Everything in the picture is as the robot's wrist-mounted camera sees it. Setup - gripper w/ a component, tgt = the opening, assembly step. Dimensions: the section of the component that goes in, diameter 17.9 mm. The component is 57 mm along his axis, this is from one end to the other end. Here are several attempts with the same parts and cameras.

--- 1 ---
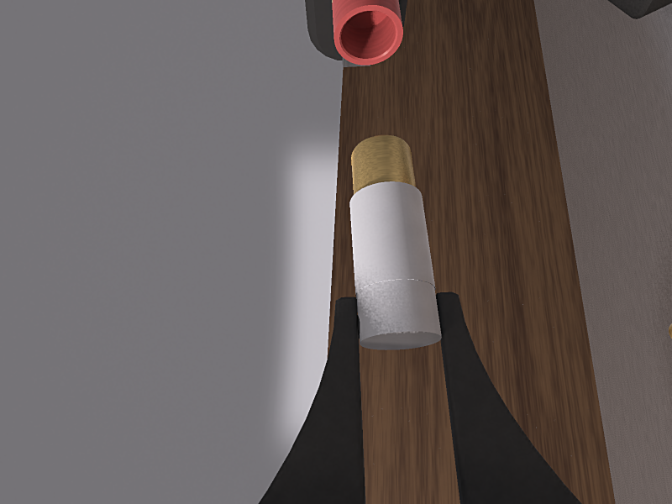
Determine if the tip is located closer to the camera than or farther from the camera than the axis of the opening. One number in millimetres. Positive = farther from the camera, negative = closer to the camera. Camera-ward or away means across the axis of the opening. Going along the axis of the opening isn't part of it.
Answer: 0.0

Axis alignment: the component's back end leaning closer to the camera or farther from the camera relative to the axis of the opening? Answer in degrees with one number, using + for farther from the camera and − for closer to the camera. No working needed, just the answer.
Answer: 0

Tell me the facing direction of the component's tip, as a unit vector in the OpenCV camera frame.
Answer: [-0.04, -0.91, 0.42]

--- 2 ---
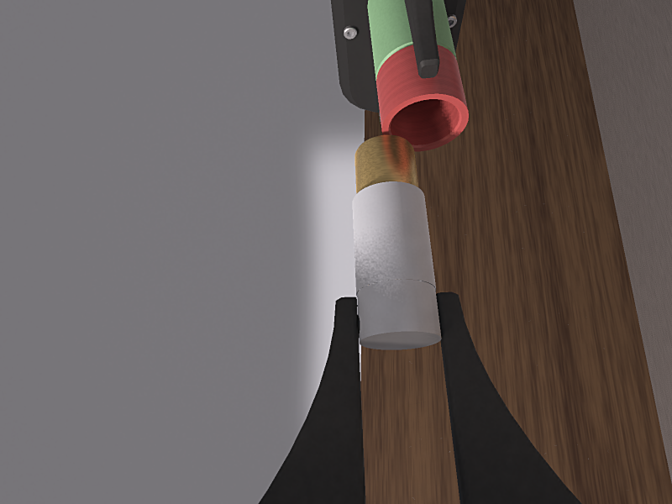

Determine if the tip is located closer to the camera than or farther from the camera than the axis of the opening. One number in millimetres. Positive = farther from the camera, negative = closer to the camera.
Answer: 7.5

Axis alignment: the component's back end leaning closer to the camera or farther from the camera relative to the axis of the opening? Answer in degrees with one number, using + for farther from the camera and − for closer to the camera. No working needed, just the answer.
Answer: -1

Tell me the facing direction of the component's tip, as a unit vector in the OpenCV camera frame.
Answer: [-0.02, -0.91, 0.42]

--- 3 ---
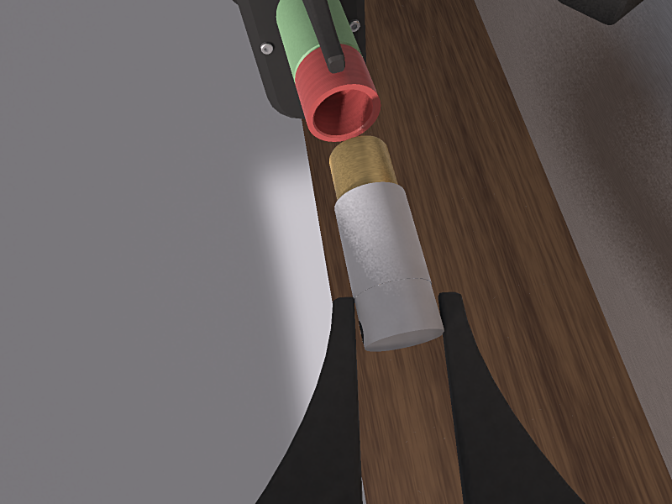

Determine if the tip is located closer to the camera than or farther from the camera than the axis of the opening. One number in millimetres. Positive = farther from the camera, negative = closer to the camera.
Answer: -0.1

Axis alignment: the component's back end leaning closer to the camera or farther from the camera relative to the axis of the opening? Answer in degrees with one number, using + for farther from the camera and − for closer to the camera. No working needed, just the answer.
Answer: 1

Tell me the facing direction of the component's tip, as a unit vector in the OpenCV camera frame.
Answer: [-0.18, -0.90, 0.40]
